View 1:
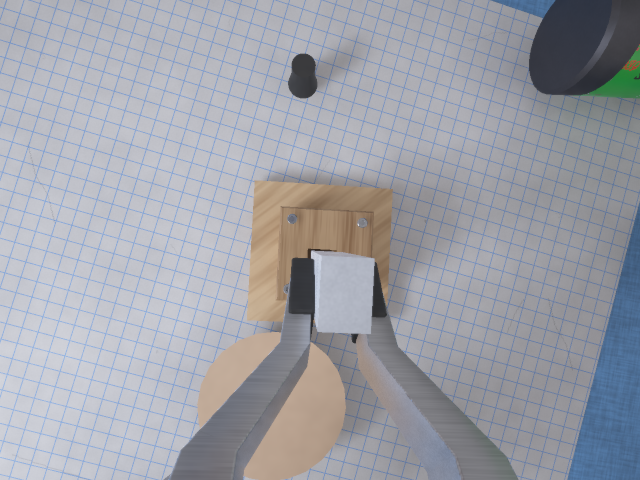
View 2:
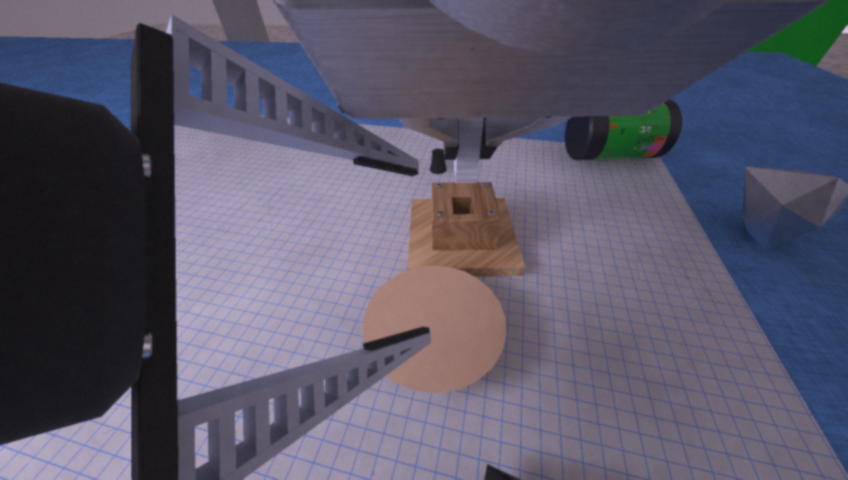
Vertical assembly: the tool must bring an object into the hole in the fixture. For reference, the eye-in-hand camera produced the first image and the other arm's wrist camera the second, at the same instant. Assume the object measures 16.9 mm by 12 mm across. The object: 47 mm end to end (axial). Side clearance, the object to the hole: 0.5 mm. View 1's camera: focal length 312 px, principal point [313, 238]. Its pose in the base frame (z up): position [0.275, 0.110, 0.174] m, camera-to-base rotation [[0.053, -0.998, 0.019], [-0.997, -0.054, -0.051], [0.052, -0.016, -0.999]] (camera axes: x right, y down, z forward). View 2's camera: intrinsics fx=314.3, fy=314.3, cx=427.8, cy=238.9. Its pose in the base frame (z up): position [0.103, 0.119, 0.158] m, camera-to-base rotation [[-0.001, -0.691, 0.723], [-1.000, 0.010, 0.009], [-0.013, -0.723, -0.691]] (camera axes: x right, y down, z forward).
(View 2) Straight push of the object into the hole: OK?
Yes. It's lined up and straight, so slide it straight in.
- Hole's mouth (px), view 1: [321, 269]
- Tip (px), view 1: [326, 273]
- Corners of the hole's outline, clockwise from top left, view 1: [307, 248], [336, 250], [334, 290], [305, 289]
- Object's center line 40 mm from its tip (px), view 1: [341, 289]
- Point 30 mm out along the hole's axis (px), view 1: [328, 276]
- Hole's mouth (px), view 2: [462, 205]
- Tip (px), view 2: [464, 174]
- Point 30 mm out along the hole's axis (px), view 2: [465, 163]
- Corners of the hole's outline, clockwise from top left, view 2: [451, 197], [471, 196], [474, 214], [453, 214]
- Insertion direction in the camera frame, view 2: [0.01, 0.72, 0.69]
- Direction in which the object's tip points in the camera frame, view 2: [0.01, 0.72, 0.69]
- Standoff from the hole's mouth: 22 mm
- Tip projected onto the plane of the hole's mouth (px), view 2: [462, 205]
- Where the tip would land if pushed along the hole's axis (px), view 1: [321, 269]
